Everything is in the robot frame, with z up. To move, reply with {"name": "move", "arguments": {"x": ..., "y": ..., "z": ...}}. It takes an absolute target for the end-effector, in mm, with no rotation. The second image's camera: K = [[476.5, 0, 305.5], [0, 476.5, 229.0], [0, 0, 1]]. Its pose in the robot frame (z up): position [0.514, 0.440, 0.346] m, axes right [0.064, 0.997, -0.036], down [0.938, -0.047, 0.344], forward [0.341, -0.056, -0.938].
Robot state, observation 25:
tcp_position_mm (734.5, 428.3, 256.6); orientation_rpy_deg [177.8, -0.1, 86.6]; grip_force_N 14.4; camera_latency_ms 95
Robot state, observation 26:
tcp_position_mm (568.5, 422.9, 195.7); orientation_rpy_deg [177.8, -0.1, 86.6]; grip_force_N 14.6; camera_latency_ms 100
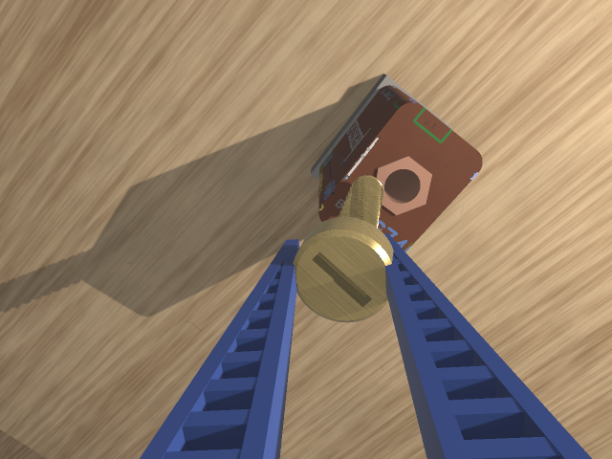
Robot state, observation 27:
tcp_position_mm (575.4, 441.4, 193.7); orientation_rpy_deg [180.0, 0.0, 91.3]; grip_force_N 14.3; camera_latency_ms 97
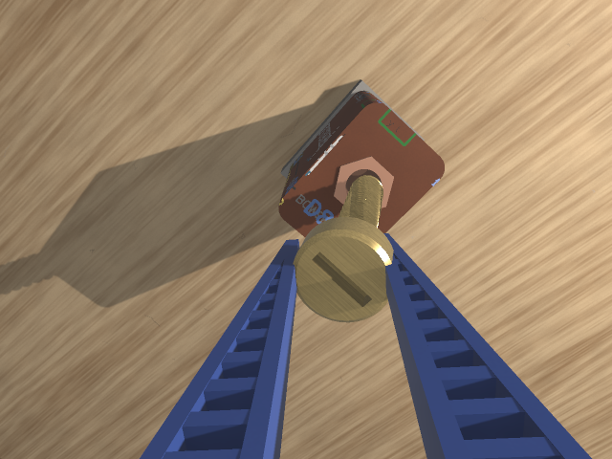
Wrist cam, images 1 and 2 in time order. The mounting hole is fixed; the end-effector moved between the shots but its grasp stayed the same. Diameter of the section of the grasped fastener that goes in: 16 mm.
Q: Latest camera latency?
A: 97 ms
